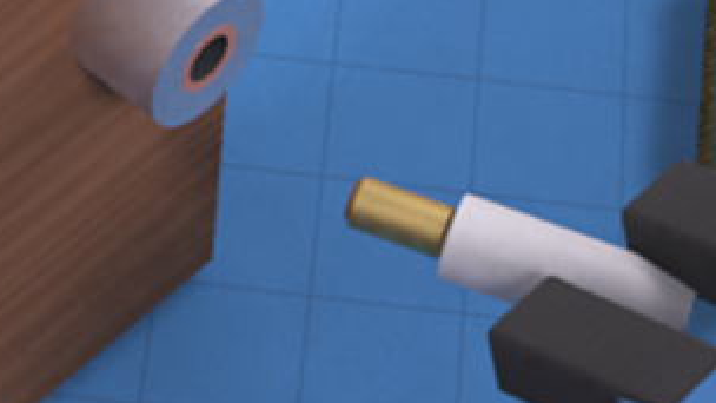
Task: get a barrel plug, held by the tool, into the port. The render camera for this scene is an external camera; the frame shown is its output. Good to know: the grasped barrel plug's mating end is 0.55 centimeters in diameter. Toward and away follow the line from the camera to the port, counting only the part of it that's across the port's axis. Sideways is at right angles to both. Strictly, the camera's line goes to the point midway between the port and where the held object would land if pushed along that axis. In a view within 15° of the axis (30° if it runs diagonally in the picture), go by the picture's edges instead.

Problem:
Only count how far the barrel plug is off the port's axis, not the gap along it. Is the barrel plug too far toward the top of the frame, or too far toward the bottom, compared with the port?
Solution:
Too far toward the bottom

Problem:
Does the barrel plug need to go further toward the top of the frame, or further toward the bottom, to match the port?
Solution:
Further toward the top

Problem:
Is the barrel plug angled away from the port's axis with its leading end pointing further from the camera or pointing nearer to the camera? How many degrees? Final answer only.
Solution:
nearer, 13°

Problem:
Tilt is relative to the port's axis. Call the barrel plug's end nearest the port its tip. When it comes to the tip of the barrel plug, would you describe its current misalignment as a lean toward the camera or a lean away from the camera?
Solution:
Toward

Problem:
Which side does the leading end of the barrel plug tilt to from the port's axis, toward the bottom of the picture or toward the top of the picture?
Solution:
down

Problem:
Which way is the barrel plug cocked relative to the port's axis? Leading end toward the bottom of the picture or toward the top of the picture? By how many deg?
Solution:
down, 17°
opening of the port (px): (208, 58)
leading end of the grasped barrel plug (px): (350, 199)
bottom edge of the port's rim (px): (191, 81)
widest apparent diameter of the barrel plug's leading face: 38 px
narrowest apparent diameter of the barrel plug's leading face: 5 px
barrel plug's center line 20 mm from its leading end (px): (537, 266)
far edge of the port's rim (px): (218, 65)
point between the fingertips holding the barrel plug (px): (590, 271)
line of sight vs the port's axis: 65°
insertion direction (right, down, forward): [-0.72, -0.52, 0.46]
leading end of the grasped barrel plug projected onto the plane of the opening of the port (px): (194, 81)
